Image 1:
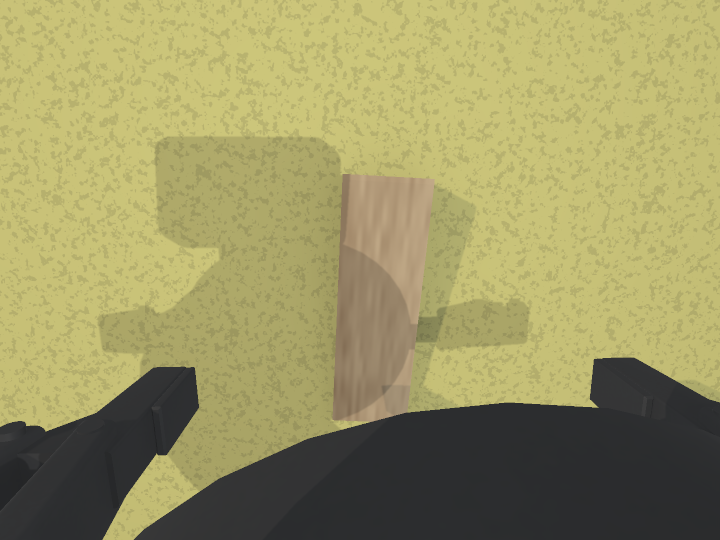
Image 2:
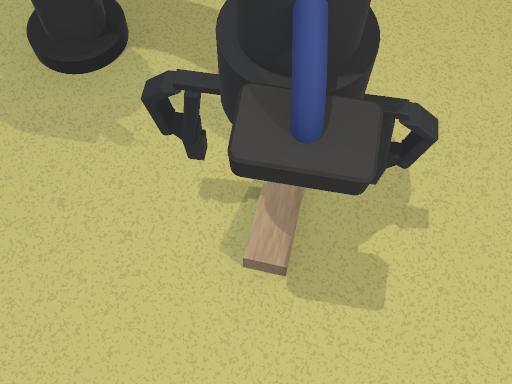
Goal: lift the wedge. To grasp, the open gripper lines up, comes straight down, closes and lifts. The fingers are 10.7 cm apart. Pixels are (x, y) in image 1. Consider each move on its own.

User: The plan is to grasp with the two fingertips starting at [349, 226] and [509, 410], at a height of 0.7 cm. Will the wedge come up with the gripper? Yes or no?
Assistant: No

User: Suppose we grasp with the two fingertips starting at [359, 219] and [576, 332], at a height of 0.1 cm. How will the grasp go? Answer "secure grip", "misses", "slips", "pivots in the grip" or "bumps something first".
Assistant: bumps something first

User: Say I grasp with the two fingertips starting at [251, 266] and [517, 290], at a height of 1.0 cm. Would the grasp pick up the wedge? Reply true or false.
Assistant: true

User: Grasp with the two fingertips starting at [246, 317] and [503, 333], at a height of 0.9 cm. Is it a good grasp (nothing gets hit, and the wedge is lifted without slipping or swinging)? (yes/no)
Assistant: yes

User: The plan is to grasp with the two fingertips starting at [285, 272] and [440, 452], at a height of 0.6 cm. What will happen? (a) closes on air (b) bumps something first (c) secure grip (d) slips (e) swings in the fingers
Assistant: d

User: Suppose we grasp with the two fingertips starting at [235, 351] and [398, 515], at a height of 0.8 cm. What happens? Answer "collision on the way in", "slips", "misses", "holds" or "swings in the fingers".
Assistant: misses
